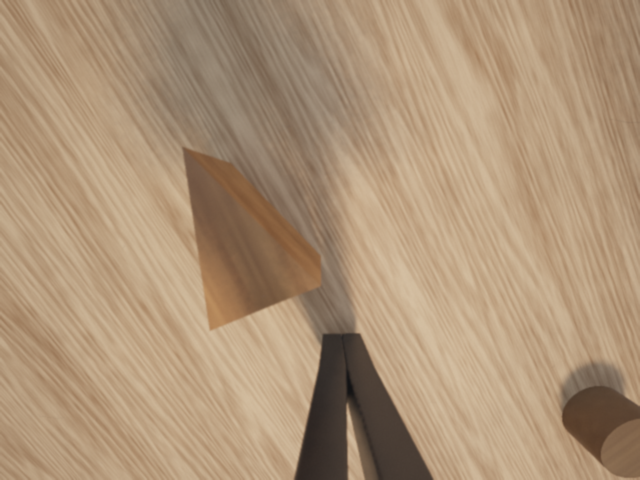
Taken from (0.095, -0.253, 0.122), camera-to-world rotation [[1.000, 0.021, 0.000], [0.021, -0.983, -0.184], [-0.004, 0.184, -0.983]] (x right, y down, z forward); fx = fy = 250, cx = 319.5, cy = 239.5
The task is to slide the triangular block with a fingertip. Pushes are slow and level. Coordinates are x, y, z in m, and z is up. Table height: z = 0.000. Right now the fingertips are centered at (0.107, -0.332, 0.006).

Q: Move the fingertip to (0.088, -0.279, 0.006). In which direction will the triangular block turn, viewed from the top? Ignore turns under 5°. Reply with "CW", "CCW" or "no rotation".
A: CCW

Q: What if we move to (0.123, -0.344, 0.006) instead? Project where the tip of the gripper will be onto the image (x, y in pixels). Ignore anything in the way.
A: (369, 370)

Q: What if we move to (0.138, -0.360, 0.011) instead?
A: (399, 404)
